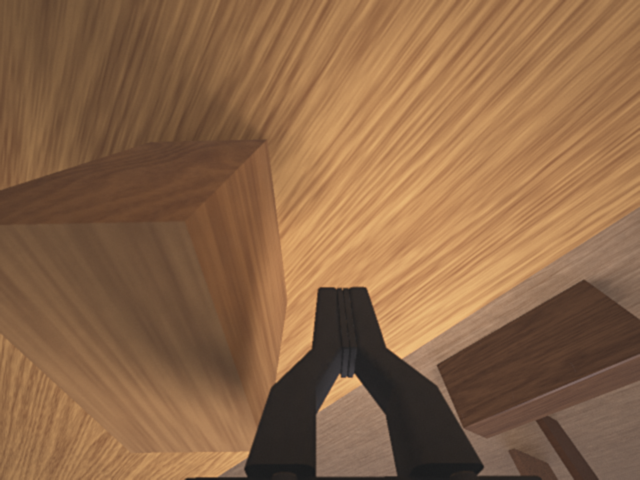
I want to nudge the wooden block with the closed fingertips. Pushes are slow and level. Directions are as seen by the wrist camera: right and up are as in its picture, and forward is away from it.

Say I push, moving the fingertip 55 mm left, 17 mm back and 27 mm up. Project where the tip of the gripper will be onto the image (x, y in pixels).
(208, 245)

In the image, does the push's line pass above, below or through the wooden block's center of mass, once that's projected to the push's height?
Above it

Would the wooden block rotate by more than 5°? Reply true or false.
true

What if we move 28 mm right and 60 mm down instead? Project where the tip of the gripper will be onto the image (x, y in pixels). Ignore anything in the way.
(401, 431)

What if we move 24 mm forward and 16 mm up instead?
(337, 262)
